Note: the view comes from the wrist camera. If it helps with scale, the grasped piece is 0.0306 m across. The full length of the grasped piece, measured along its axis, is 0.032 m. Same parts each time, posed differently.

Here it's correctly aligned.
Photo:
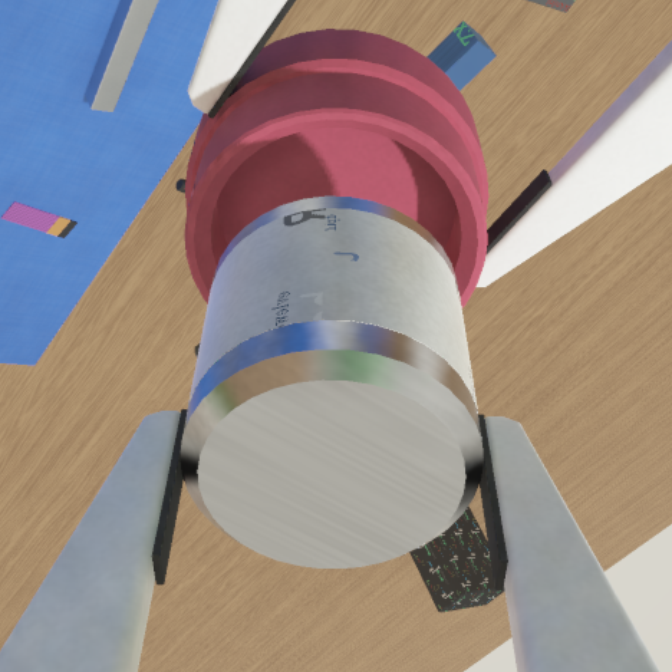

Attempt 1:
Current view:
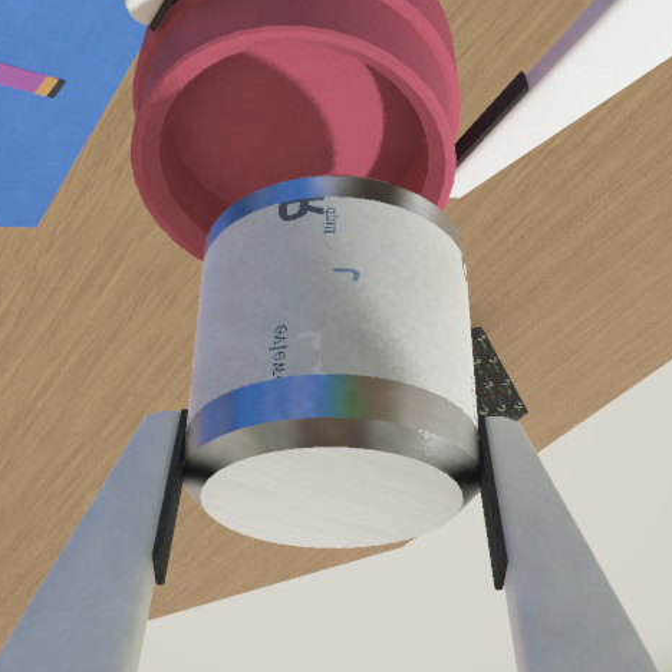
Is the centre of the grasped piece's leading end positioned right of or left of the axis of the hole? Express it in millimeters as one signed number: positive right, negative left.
5.3
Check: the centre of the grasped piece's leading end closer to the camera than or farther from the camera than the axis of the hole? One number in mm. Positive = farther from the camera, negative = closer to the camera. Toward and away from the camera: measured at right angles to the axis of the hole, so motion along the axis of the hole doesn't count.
2.1
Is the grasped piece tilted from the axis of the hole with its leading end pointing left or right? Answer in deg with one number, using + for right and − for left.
0
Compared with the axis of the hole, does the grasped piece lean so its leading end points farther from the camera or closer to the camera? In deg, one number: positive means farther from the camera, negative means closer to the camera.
-11

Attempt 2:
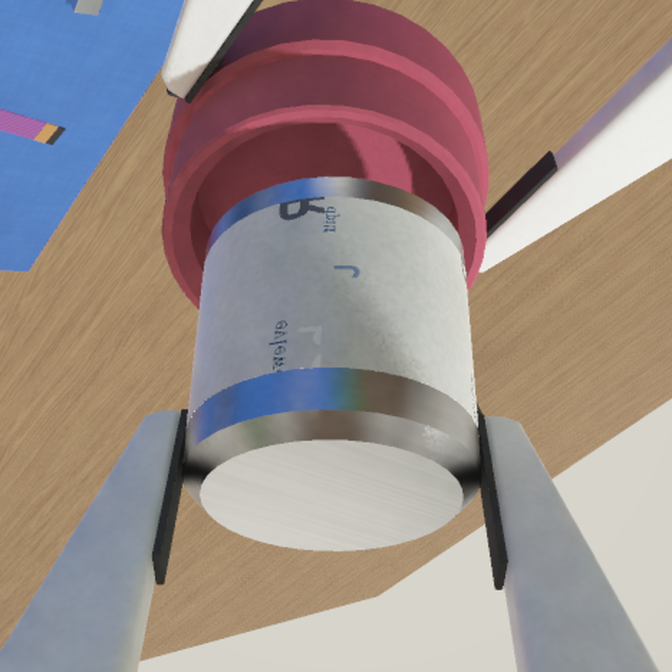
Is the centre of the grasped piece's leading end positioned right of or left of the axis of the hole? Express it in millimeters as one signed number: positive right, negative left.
1.3
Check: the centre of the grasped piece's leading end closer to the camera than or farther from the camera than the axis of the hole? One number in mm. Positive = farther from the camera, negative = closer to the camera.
-2.9
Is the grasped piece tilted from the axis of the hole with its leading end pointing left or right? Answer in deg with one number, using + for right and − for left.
0
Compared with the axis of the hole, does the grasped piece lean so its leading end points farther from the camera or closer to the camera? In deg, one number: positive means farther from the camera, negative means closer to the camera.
-11

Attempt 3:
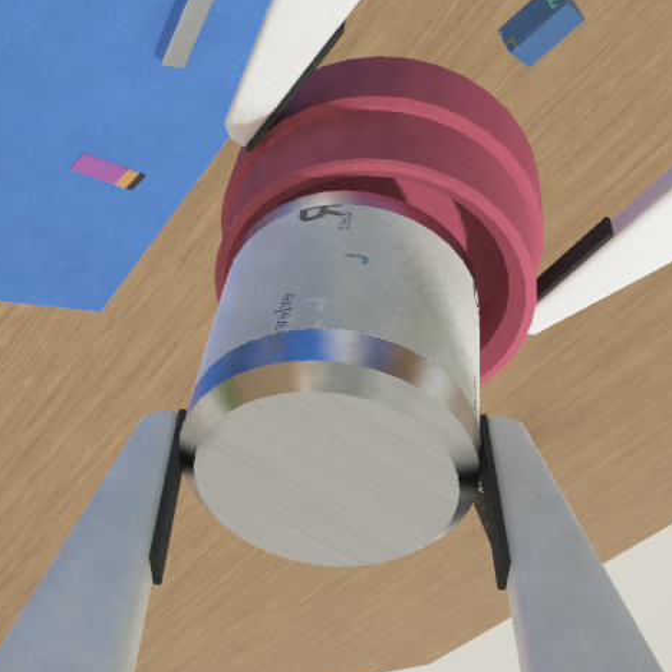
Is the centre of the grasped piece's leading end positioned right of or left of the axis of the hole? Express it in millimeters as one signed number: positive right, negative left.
-2.6
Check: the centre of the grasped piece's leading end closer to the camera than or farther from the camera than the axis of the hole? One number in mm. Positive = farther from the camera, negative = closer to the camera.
-2.0
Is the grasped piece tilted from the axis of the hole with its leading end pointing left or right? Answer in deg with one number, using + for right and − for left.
0
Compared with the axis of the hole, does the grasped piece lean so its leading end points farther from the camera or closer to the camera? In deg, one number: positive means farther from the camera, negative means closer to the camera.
0

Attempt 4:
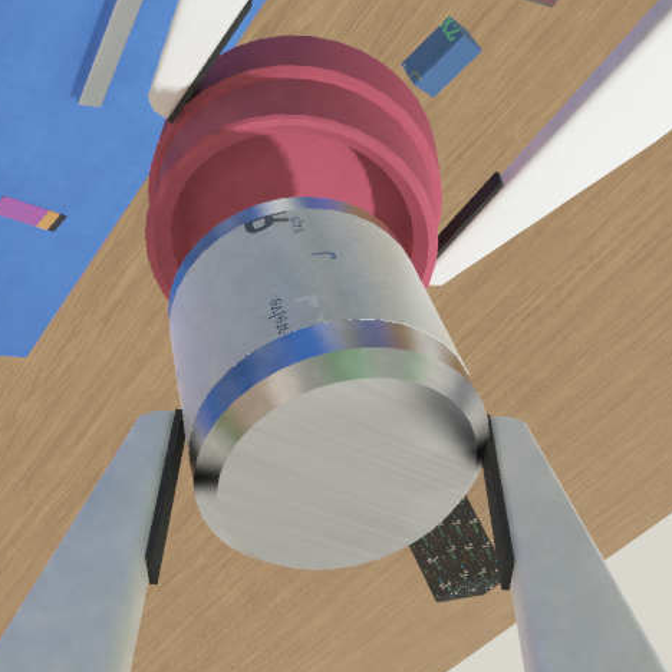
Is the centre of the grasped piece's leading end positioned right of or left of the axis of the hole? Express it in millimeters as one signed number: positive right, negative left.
0.3
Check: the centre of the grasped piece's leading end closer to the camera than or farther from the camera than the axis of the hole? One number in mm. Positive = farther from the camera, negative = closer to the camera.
-2.9
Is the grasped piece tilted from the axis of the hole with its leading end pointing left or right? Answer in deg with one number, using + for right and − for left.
-13

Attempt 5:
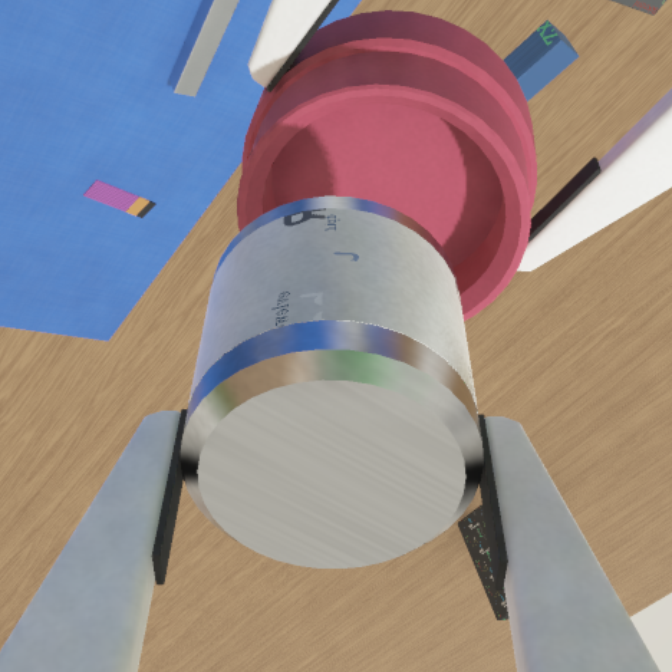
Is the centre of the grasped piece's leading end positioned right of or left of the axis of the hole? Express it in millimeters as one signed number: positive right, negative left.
-4.6
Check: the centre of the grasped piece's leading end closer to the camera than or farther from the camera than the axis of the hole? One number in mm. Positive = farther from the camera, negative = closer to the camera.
1.4
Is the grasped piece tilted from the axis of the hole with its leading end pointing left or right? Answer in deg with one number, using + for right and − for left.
-6
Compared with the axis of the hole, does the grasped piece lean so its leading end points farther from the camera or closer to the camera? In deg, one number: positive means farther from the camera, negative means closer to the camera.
1

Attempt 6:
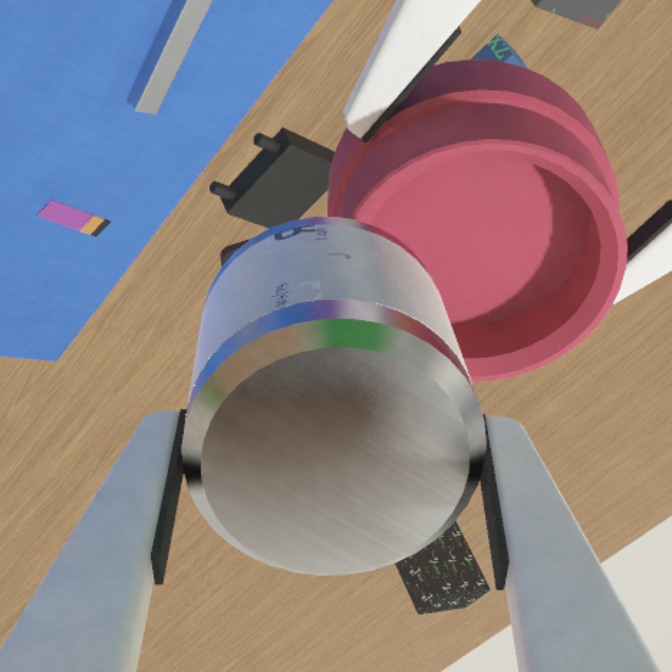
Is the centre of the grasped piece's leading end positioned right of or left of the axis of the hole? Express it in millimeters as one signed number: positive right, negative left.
-21.6
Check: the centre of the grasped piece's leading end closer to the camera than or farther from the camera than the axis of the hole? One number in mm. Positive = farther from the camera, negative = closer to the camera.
-3.4
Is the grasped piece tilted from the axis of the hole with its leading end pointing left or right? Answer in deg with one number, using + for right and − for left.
-5
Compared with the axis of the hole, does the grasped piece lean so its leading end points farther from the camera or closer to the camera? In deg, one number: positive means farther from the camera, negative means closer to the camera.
11

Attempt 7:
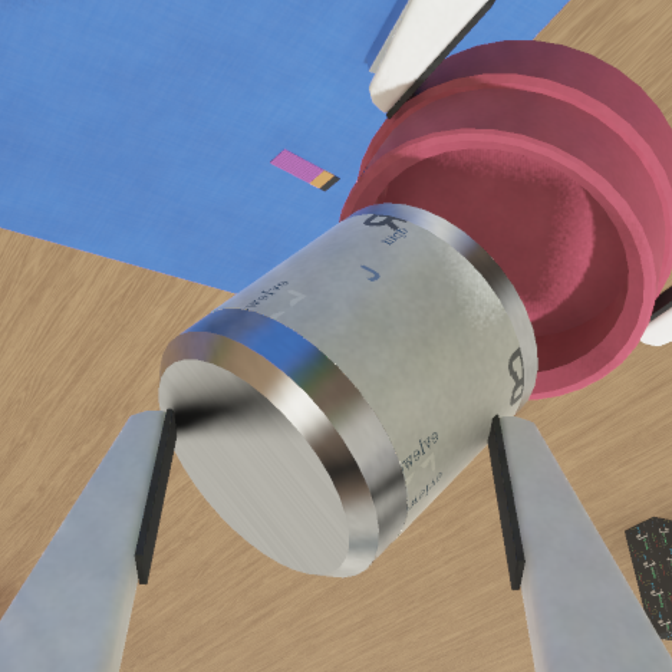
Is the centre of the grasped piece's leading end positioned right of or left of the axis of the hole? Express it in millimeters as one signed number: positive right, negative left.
-4.1
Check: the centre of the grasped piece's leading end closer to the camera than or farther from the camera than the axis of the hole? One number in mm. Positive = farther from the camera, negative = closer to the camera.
1.2
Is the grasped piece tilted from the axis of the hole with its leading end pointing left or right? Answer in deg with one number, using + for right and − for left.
19
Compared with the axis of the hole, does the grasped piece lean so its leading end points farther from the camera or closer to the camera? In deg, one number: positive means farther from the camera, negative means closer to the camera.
-7
